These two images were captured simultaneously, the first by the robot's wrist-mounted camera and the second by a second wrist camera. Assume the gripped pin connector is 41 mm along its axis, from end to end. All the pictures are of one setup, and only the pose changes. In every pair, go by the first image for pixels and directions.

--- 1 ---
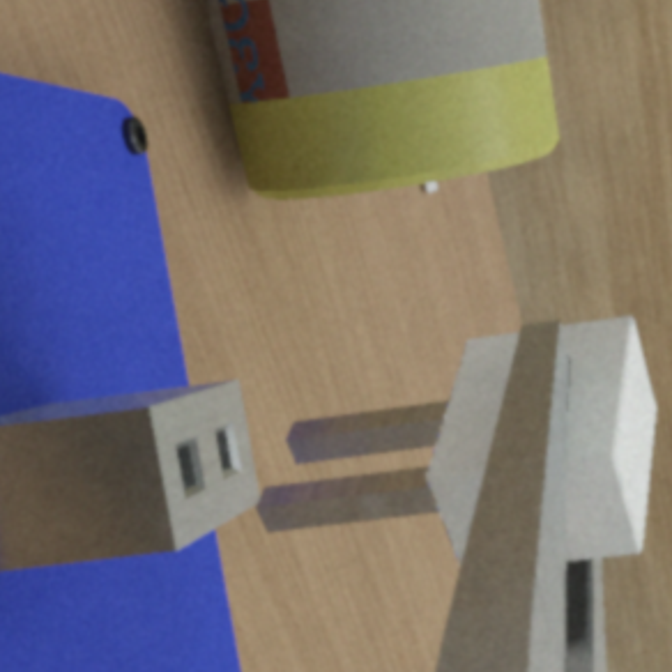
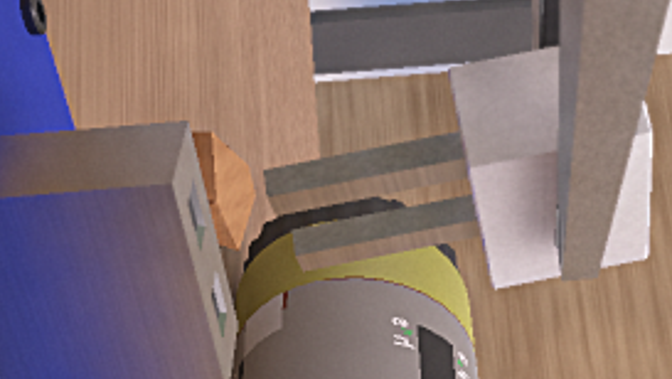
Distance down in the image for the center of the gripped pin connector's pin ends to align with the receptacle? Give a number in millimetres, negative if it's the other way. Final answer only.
-3

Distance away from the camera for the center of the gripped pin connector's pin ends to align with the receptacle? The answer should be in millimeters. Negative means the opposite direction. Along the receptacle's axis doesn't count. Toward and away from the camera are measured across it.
+5

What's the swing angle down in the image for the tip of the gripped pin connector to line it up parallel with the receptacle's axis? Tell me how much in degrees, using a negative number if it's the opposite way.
-1

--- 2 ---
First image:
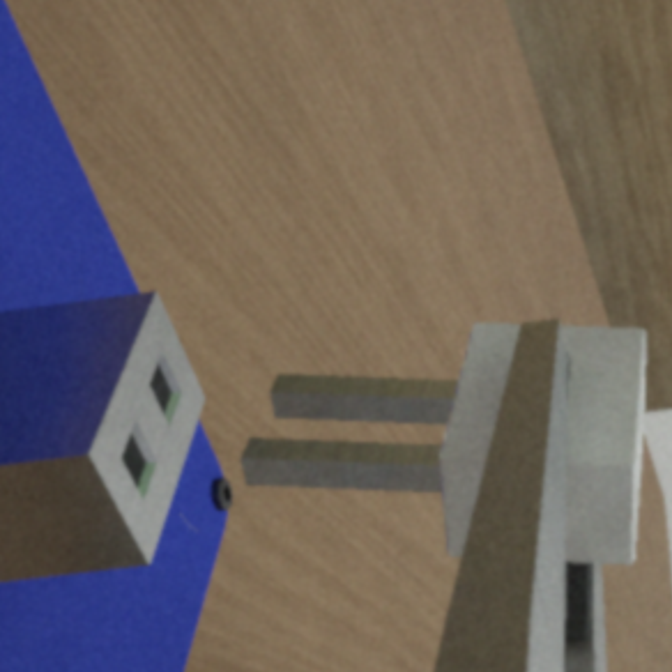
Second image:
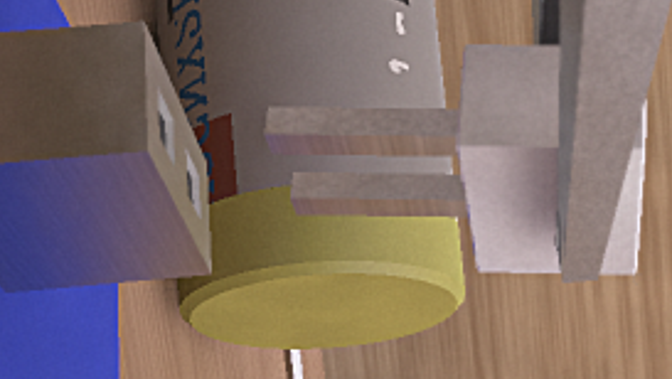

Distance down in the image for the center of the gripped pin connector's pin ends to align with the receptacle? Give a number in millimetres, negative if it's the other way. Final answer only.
-2

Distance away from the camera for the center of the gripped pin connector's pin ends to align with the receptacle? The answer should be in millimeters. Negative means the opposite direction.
-1

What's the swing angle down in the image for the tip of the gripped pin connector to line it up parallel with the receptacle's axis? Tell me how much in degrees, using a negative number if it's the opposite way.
+9

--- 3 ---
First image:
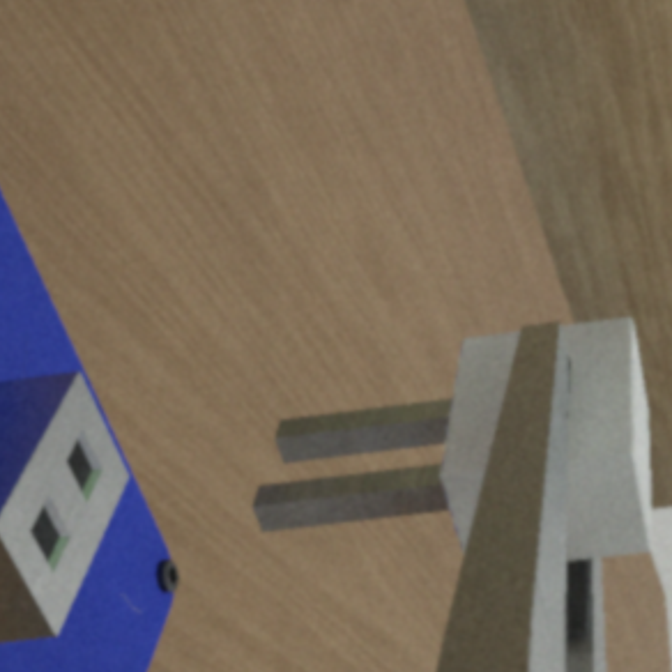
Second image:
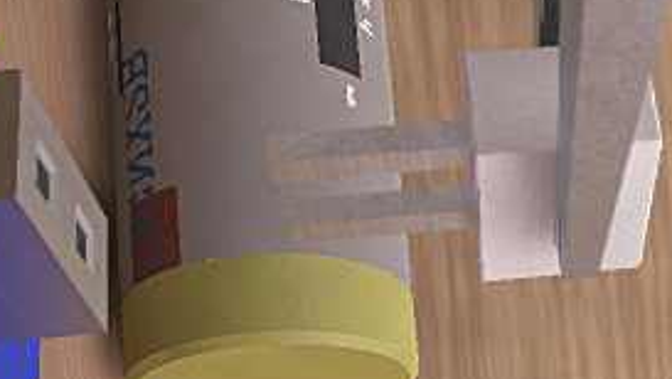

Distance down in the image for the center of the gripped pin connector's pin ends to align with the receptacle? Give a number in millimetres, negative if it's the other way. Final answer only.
0

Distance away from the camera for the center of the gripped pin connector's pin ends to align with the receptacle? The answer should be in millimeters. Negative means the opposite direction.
0

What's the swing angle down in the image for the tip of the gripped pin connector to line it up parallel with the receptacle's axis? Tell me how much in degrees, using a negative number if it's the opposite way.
0

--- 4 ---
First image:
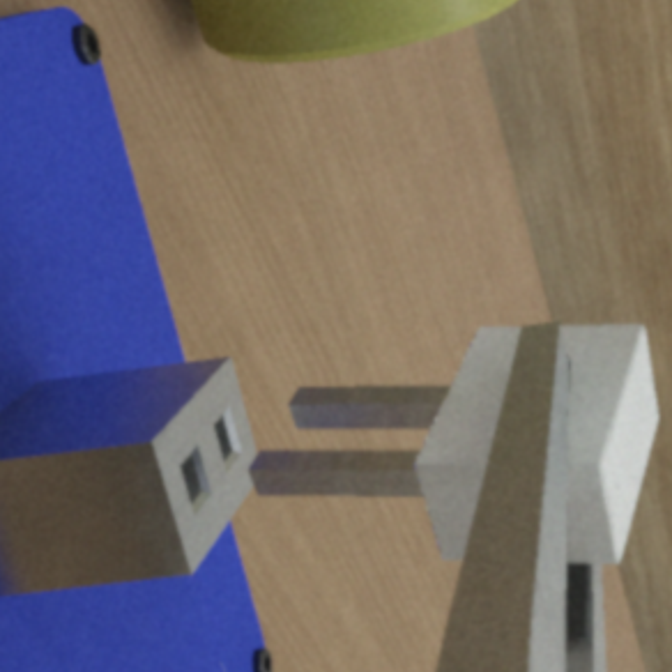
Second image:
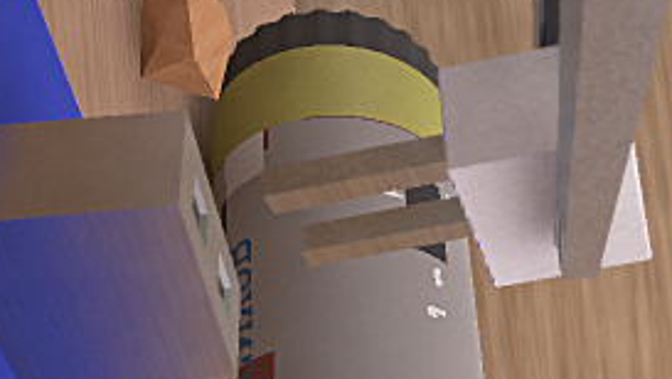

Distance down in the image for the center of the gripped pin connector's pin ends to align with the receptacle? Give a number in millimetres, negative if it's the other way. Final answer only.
+1

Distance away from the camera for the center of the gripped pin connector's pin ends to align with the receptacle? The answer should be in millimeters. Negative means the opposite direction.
+2

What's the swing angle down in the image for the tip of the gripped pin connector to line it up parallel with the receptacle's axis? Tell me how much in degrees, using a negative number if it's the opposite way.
+6

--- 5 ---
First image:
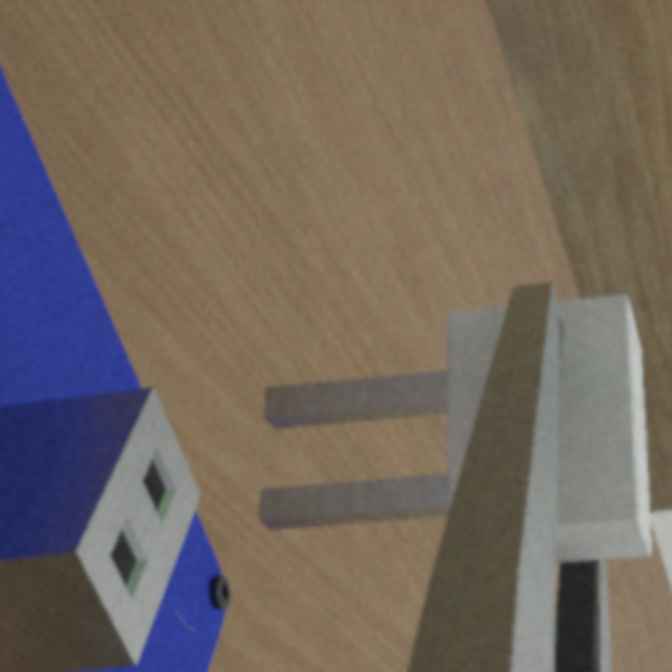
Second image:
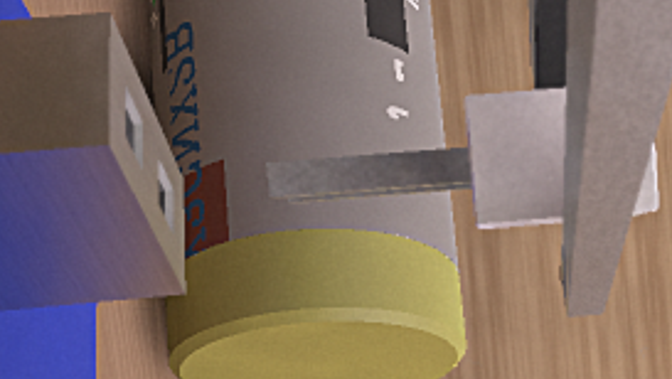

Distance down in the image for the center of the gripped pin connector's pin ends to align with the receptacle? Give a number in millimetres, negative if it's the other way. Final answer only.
+5

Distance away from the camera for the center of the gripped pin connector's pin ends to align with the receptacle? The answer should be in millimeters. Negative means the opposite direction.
-5

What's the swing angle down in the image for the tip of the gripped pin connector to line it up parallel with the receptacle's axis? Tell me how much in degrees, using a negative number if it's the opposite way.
+2
